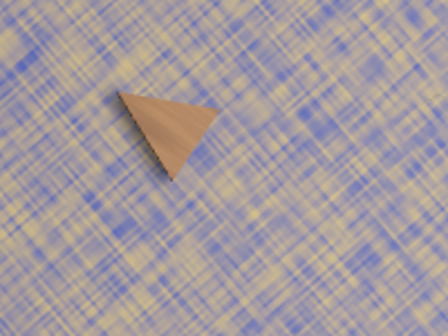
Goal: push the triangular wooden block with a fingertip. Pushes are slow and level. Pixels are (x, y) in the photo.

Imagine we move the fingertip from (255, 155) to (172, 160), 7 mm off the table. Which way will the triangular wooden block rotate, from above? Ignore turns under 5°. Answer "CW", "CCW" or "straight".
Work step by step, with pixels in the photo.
In the photo, it goes mostly left.
The center of mass is at (169, 128).
The push's line passes below the center of mass.
Pushing left, below the center of mass, turns it clockwise.
Answer: CW
